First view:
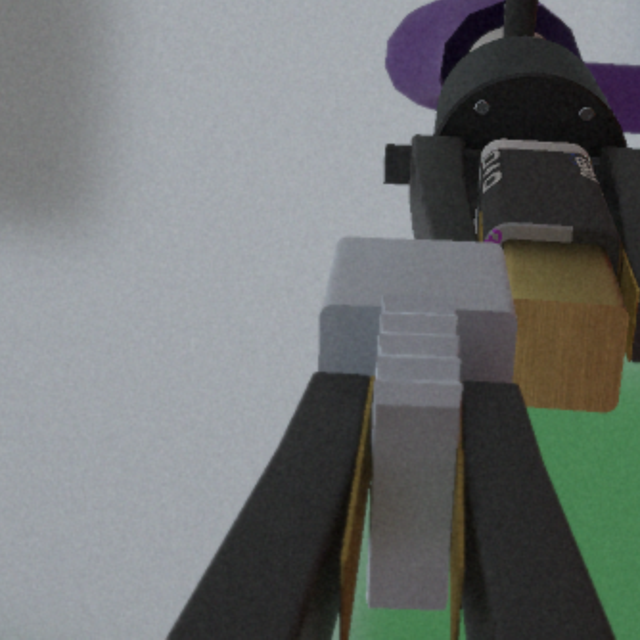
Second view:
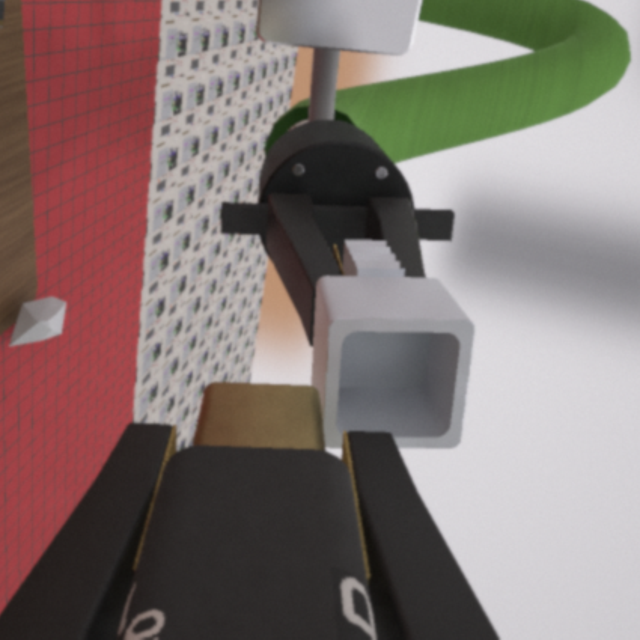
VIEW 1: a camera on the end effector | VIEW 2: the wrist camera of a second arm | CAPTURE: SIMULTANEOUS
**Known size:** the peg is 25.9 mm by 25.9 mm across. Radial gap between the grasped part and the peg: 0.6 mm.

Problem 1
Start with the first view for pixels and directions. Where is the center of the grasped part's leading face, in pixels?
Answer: x=416, y=313
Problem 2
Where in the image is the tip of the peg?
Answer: x=561, y=356
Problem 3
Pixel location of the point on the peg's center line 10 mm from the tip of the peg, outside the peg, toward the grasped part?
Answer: x=567, y=387
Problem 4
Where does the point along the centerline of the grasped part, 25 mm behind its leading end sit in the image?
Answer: x=414, y=394
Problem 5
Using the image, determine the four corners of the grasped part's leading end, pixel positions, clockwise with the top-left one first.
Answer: x=335, y=235, x=504, y=242, x=493, y=387, x=332, y=381
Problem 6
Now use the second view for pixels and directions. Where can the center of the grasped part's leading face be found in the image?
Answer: x=397, y=386
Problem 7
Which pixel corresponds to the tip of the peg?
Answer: x=260, y=434
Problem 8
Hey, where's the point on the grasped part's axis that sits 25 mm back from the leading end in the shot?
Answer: x=375, y=335
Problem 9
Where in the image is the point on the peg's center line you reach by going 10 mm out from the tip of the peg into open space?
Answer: x=261, y=409
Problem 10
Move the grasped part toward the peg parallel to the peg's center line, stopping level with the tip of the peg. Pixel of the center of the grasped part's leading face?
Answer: x=401, y=397
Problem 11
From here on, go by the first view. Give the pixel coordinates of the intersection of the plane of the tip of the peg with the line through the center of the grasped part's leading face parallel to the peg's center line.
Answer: x=418, y=301
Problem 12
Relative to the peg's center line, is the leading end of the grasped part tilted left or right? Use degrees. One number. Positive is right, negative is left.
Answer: -3
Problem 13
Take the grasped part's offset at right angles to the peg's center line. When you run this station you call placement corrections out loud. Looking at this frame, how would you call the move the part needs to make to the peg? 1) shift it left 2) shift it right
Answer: 2
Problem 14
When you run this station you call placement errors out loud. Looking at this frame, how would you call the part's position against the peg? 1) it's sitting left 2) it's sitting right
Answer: 1
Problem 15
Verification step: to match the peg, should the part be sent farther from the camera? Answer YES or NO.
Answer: YES
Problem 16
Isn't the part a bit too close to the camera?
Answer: Yes
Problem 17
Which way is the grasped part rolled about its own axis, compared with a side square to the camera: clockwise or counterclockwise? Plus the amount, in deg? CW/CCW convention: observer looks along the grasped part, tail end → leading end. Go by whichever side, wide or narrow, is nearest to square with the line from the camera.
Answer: 1° clockwise
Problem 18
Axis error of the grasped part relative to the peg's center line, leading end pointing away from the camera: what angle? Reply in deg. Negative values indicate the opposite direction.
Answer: 0
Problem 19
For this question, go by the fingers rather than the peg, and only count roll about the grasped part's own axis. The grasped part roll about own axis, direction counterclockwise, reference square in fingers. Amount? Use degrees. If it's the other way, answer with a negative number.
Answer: 0
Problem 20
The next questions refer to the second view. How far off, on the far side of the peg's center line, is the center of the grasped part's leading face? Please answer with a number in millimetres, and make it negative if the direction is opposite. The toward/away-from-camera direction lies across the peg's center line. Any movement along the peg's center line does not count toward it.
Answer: -5
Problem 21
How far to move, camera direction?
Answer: 5 mm away from the camera.
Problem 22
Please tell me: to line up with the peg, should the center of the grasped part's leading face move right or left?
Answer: left
